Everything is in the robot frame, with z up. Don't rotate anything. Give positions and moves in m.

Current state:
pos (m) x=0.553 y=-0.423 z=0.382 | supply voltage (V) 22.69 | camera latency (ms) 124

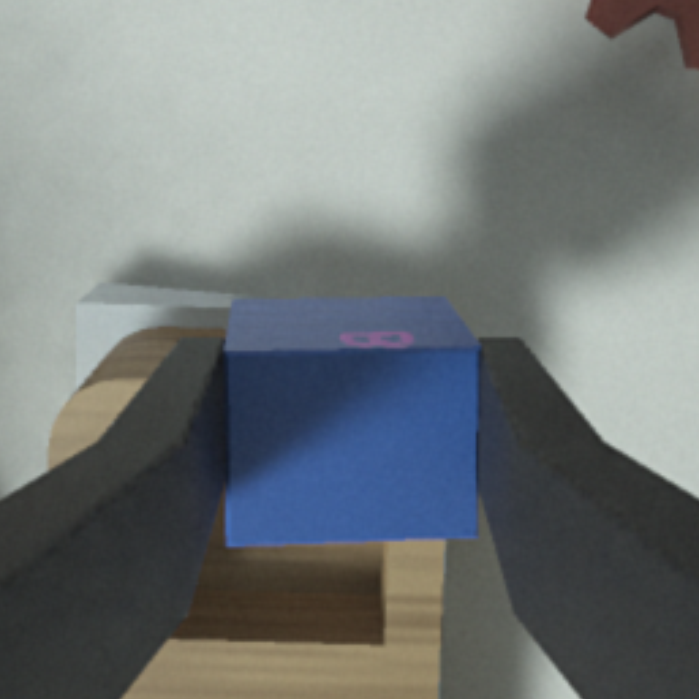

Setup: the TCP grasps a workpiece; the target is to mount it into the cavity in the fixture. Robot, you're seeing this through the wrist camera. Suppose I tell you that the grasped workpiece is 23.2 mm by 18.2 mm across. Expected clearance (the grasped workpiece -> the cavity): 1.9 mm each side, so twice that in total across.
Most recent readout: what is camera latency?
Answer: 124 ms
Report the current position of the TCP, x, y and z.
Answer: x=0.553 y=-0.423 z=0.382
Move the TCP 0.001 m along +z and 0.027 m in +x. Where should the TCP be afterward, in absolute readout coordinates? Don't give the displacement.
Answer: x=0.580 y=-0.423 z=0.383
